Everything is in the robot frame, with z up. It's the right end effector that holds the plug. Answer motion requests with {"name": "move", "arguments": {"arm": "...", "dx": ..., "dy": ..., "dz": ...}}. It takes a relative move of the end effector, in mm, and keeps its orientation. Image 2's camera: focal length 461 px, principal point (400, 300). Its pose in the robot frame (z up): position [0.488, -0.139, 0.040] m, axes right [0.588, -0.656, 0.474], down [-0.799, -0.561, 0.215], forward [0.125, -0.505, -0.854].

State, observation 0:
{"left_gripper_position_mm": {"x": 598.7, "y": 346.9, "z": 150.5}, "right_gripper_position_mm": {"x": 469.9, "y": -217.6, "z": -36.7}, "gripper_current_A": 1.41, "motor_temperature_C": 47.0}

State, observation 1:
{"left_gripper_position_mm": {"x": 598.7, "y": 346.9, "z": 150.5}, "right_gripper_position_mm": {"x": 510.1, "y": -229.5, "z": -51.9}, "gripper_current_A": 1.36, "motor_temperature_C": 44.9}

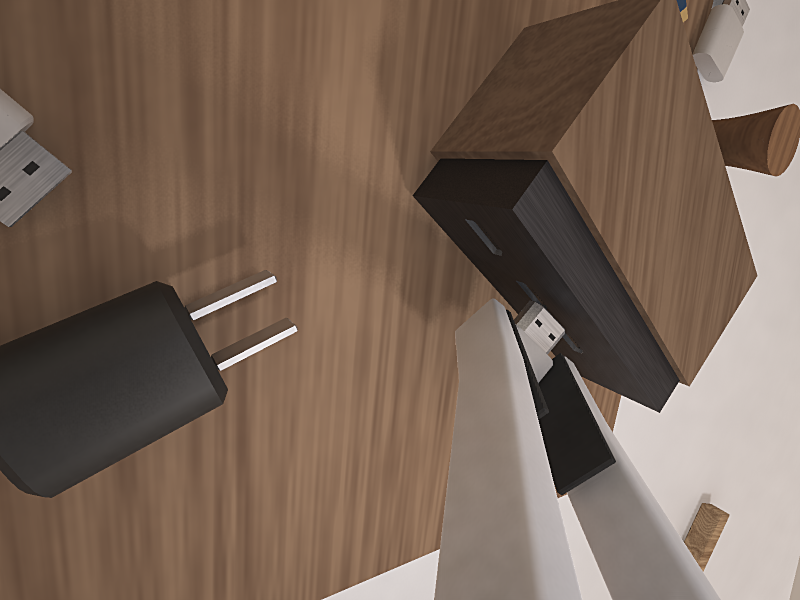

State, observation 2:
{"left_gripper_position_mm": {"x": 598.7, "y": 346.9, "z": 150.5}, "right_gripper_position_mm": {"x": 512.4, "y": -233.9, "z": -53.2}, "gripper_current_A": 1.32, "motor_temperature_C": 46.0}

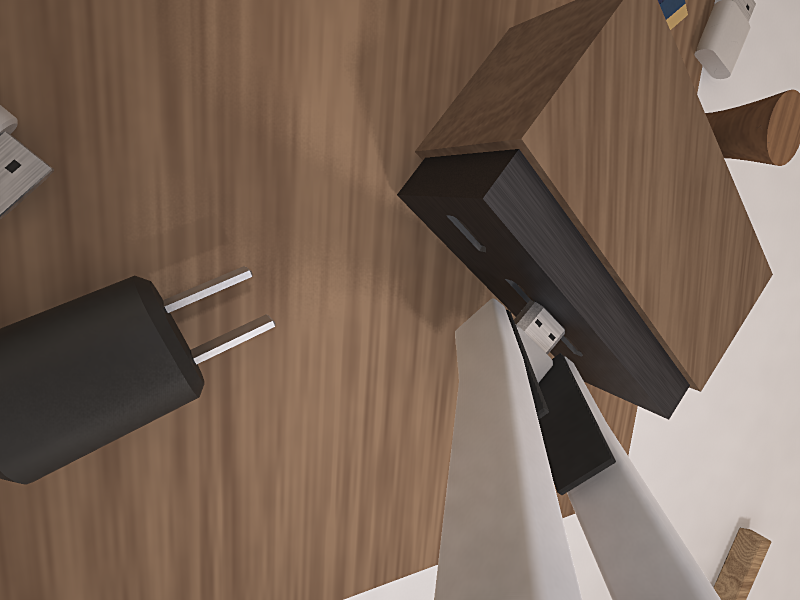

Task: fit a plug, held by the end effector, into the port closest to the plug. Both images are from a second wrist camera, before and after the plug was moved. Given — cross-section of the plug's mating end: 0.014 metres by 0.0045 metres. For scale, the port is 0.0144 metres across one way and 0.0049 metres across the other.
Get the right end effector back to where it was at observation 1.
{"name": "move", "arguments": {"arm": "right", "dx": -2.3, "dy": 4.4, "dz": 1.3}}

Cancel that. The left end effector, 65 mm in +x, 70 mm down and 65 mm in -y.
{"name": "move", "arguments": {"arm": "left", "dx": 65.0, "dy": -65.0, "dz": -70.0}}

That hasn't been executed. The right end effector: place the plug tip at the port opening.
{"name": "move", "arguments": {"arm": "right", "dx": 0.7, "dy": 7.9, "dz": -4.9}}

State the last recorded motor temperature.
46.0 C
